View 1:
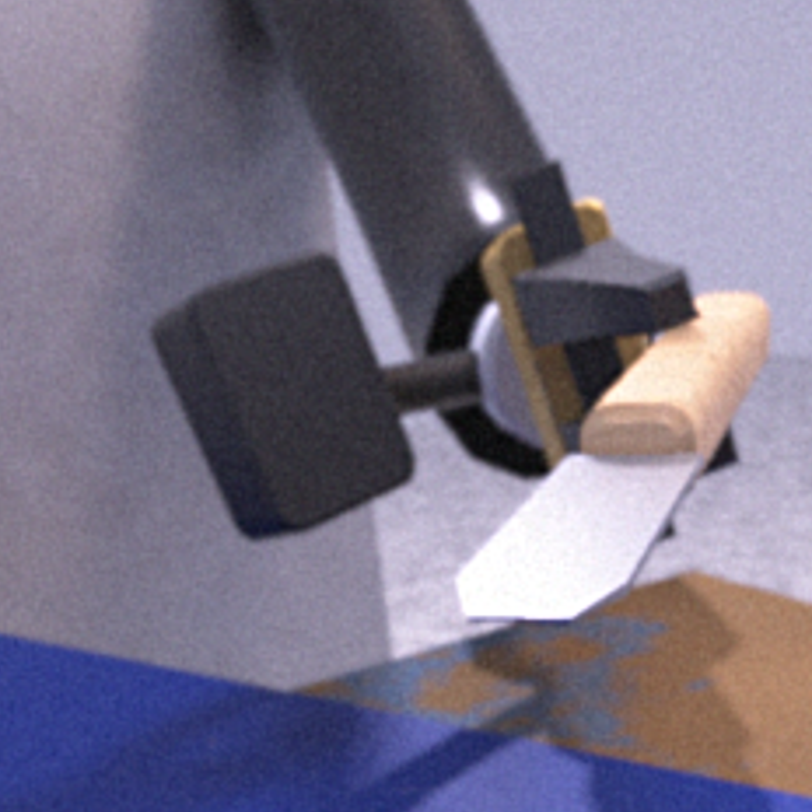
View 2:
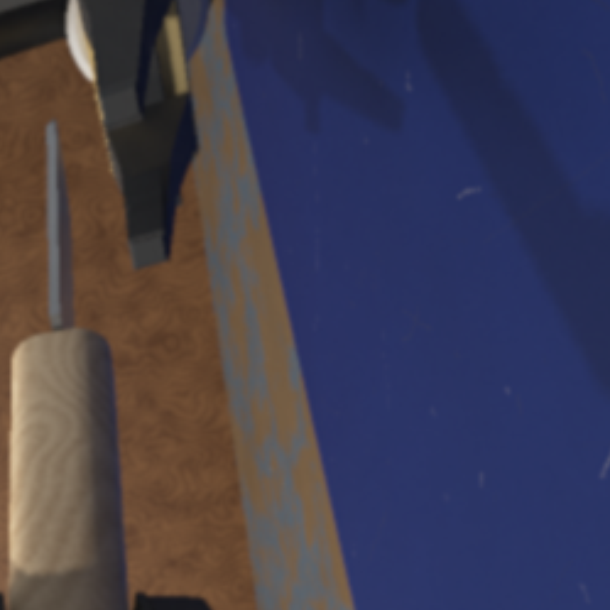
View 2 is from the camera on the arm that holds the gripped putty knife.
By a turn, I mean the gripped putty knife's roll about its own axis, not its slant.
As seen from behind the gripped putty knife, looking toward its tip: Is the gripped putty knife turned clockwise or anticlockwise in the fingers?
Anticlockwise
